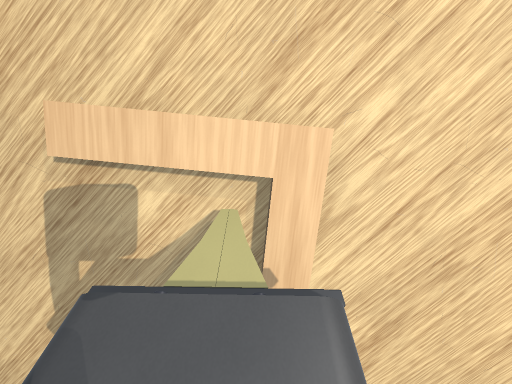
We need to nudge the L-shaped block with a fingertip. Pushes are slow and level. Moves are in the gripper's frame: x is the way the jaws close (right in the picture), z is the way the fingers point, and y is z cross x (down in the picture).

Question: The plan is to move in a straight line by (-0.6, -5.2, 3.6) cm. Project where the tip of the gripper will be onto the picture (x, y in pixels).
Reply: (216, 99)

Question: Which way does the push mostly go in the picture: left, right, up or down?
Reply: up

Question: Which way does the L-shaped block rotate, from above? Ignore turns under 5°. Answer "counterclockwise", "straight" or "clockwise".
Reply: straight

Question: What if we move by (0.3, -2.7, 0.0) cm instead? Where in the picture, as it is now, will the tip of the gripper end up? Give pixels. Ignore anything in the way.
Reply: (231, 178)

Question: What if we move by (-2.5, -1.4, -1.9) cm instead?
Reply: (168, 225)

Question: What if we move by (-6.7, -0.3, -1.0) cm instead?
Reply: (103, 223)

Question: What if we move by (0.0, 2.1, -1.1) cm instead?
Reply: (231, 249)
